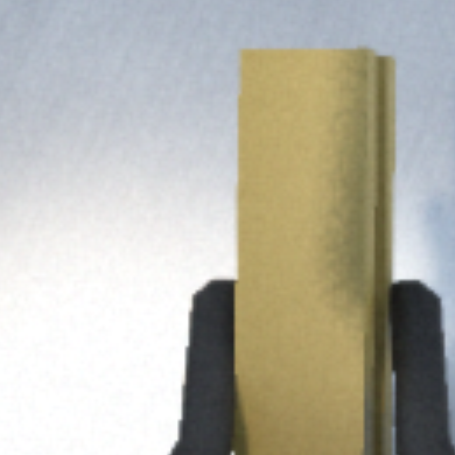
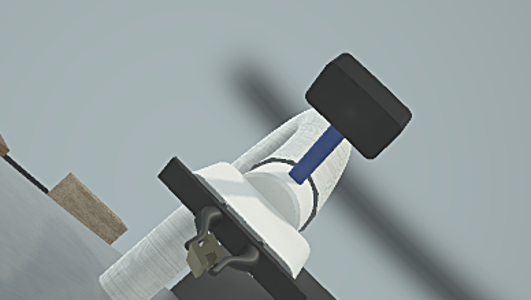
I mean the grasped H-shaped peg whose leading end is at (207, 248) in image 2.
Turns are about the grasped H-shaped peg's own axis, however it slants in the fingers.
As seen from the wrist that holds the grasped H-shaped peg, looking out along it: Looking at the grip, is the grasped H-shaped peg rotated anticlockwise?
yes
